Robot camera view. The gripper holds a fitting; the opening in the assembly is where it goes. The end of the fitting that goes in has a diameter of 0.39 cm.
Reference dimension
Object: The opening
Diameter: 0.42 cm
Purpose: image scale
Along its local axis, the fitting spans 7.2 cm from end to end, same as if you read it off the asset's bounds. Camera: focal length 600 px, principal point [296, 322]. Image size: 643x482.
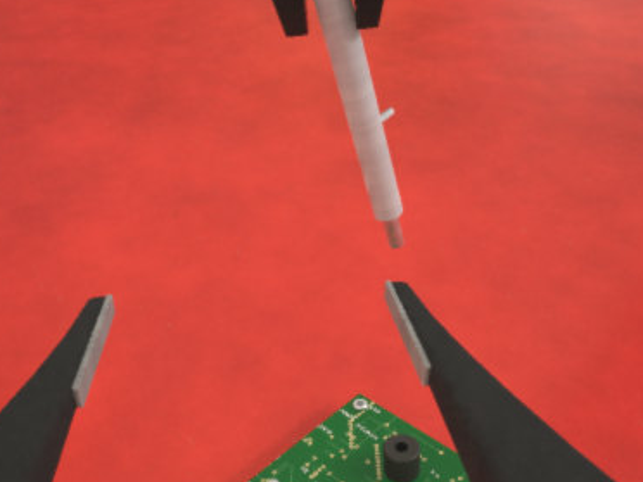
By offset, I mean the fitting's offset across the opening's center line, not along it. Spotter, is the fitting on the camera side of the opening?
No

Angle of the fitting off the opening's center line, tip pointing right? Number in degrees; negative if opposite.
11

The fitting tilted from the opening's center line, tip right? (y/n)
yes

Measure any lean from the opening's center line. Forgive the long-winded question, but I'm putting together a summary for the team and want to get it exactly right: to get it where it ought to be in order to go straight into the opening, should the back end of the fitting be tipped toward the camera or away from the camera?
Away
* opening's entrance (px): [401, 447]
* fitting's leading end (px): [396, 244]
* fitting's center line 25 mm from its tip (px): [374, 159]
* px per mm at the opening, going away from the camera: 2.5
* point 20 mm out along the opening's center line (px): [400, 401]
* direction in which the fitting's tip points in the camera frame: [0.31, 0.69, 0.65]
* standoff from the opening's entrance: 68.8 mm
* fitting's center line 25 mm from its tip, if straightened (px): [395, 150]
